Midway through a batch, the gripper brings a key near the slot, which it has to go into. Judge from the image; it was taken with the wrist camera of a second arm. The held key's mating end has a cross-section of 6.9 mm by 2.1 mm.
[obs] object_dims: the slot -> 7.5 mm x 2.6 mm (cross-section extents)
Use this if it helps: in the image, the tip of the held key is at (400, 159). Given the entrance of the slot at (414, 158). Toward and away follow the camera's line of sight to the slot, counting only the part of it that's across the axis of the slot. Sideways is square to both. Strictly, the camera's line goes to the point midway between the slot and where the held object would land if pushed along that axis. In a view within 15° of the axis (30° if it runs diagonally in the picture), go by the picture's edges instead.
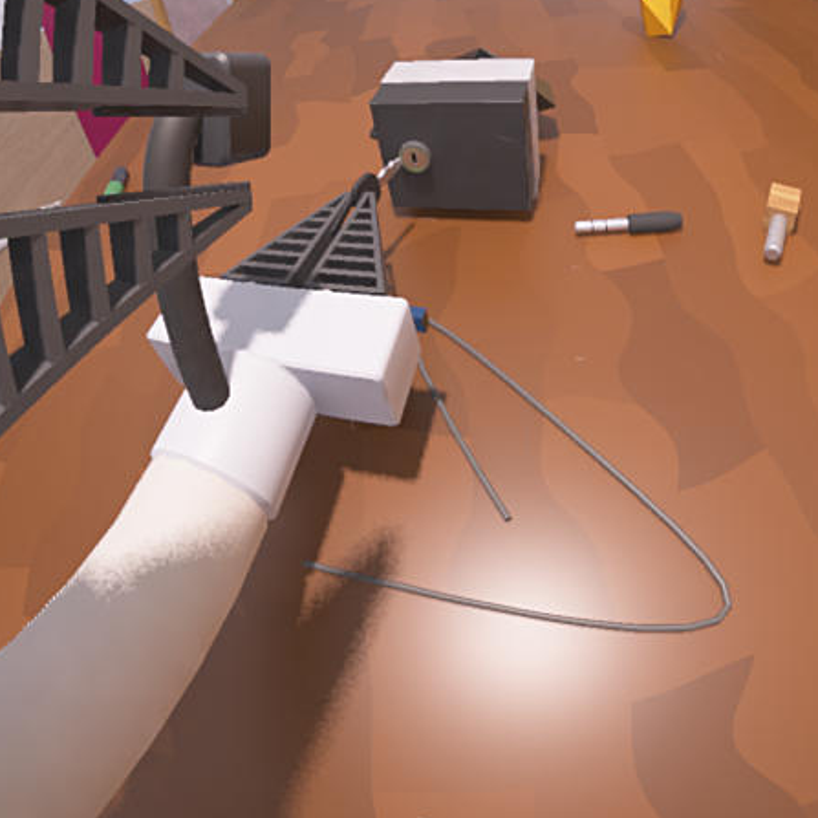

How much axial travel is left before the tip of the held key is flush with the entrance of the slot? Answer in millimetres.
8.1 mm

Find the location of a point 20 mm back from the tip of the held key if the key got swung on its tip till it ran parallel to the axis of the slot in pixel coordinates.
(388, 181)

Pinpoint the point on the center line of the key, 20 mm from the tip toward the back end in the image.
(378, 181)

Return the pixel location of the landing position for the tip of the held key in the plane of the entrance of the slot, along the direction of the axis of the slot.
(404, 151)

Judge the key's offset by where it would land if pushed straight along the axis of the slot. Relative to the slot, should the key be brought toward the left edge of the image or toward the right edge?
It should be brought toward the right edge.

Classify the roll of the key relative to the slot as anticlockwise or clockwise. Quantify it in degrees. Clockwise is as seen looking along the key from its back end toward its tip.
Hard to tell from this view: probably between 20° clockwise and 23° anticlockwise. A closer look or another angle would help.

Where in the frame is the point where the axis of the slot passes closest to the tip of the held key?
(410, 167)

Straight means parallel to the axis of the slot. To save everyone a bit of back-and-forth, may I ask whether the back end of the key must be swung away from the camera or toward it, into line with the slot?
Toward

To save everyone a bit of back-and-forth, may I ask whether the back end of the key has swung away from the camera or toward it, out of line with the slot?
Away

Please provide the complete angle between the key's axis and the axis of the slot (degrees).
18
